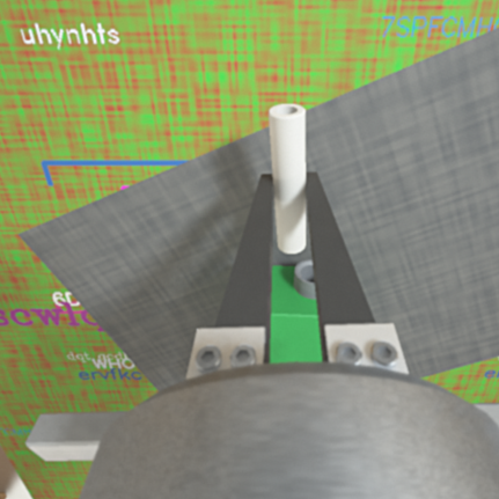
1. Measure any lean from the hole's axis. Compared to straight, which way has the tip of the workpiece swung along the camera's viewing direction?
Away from the camera
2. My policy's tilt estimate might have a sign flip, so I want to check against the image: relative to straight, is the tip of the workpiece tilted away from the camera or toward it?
The tip is tilted away from the camera.
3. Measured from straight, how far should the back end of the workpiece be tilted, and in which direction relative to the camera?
11.0°, away from the camera
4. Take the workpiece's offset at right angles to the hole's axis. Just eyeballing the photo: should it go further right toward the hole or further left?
It should go further right.
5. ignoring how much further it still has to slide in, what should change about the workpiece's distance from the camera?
make it farther
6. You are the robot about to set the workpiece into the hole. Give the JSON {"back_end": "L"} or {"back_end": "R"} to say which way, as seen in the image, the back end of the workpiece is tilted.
{"back_end": "L"}
